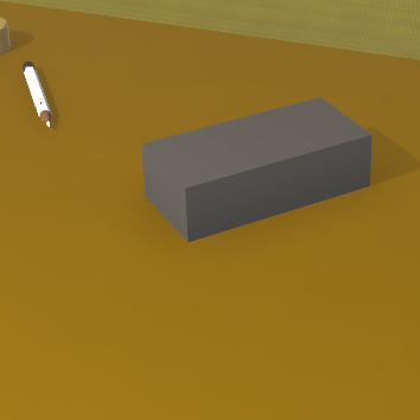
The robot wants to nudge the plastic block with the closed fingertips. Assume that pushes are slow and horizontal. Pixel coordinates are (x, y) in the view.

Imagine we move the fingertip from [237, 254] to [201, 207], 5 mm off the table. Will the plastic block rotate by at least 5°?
Yes

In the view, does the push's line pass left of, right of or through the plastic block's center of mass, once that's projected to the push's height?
Left of it

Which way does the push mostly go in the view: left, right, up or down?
up
